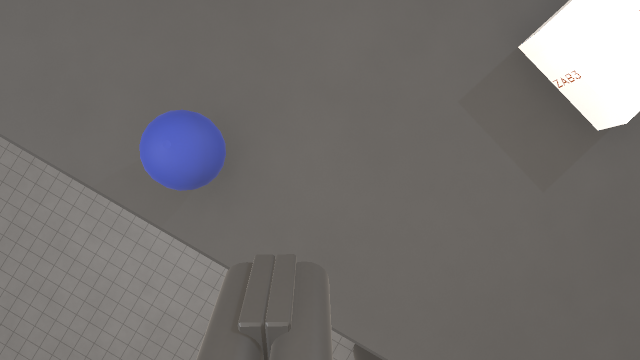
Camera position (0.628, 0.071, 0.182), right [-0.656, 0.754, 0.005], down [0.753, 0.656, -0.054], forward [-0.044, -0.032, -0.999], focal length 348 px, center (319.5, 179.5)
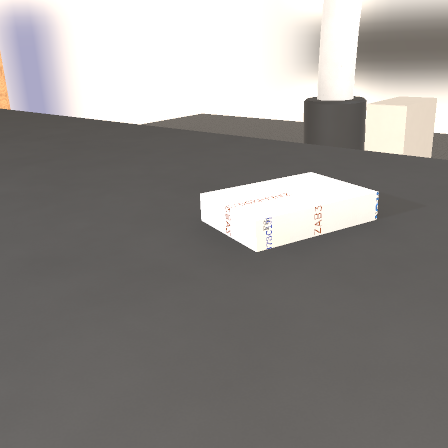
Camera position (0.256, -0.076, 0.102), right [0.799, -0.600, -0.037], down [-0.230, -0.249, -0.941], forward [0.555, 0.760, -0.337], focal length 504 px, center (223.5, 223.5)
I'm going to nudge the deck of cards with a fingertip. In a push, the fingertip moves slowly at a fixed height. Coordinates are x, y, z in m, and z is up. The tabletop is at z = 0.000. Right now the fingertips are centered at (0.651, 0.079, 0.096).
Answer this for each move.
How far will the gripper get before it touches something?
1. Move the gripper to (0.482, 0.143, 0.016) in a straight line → About 0.183 m
